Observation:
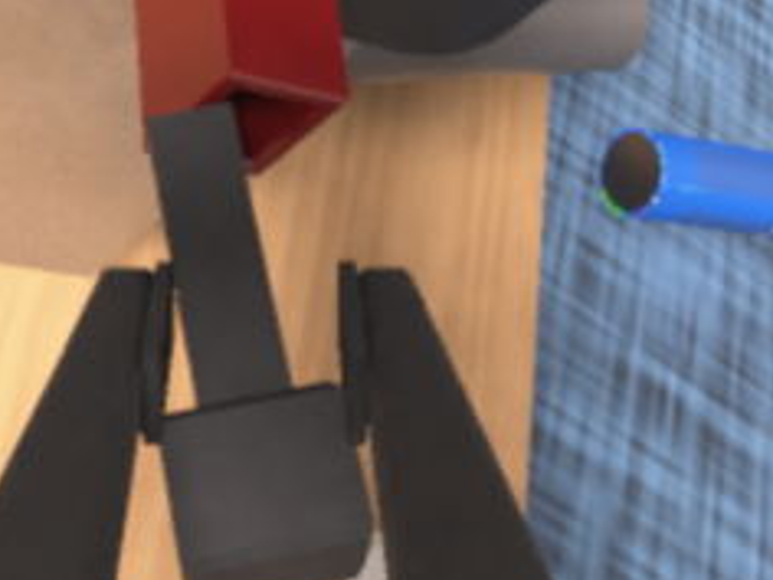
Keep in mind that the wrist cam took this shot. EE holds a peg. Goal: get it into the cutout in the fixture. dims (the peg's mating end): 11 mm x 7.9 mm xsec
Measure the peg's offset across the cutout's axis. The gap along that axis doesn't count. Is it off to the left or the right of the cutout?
left

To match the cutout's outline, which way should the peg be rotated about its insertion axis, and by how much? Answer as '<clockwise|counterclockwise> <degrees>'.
clockwise 32

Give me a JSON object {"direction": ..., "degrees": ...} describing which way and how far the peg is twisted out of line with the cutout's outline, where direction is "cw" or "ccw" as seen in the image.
{"direction": "ccw", "degrees": 32}

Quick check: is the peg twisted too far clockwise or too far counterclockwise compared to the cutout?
counterclockwise

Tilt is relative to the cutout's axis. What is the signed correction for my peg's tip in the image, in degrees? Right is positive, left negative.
6°

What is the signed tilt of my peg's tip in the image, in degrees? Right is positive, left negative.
-6°

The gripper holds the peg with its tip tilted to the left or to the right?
The tip is tilted to the left.
